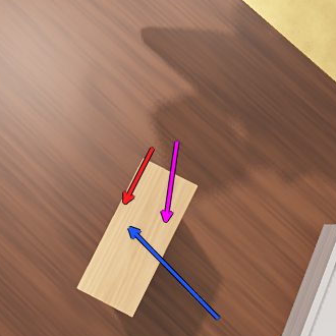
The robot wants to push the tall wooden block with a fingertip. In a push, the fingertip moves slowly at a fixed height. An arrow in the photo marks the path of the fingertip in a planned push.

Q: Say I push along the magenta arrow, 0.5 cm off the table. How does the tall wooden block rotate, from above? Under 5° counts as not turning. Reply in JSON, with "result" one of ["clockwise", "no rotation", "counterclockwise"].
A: {"result": "clockwise"}

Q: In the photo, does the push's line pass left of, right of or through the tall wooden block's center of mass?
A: Right of it

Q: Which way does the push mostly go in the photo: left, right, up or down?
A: down

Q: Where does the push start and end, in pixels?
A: From (176, 142) to (165, 220)
